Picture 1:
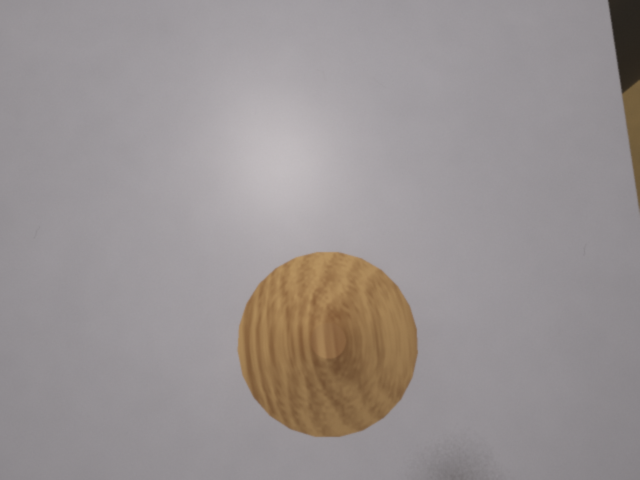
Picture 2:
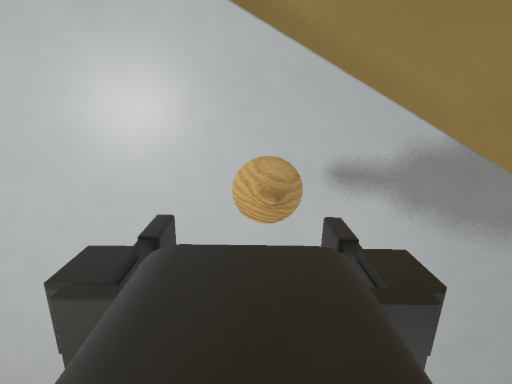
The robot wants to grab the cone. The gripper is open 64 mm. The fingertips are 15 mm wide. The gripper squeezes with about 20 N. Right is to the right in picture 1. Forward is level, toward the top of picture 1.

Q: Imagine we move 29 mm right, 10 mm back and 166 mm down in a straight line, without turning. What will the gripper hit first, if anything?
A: Nothing
